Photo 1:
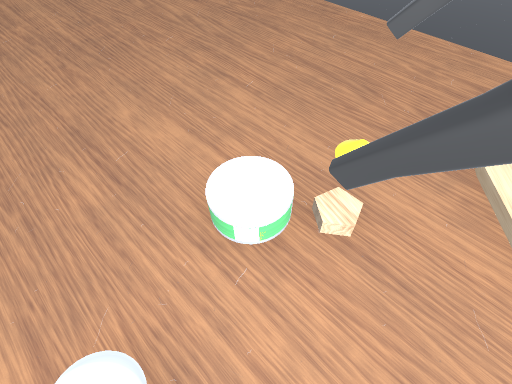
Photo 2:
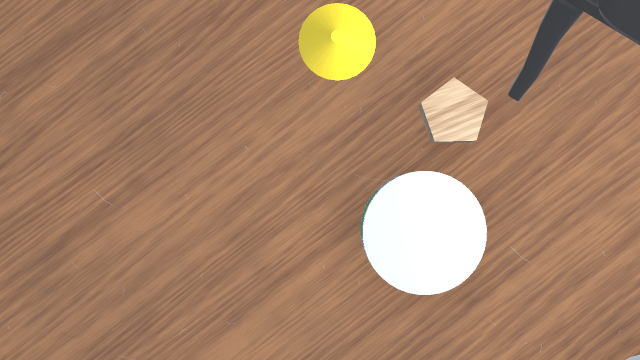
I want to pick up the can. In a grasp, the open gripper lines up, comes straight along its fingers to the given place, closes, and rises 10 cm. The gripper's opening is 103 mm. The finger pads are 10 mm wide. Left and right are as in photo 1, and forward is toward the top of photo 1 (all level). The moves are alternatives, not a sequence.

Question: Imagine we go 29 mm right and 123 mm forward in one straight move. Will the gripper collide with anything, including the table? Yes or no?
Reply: No

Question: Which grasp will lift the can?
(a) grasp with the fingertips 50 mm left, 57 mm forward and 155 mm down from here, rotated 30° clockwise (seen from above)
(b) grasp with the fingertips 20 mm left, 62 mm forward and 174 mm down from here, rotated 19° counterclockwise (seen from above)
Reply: (a)

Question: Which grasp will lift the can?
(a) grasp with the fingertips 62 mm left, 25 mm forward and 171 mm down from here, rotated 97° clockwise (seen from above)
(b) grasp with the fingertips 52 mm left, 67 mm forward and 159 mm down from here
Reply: (b)

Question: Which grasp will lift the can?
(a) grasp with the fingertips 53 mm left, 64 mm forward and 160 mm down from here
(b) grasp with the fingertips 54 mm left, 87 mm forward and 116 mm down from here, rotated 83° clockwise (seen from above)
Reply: (a)

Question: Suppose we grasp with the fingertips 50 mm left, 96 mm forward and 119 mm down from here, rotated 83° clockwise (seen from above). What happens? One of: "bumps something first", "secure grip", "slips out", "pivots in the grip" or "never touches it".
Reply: never touches it

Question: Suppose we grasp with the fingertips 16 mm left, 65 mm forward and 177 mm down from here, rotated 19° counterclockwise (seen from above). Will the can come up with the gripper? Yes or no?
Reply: No

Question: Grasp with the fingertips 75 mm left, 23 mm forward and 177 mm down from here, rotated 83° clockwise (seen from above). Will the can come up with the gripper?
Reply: No

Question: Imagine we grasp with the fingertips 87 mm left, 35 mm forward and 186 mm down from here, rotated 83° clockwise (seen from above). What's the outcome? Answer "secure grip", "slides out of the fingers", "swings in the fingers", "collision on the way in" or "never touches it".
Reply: collision on the way in
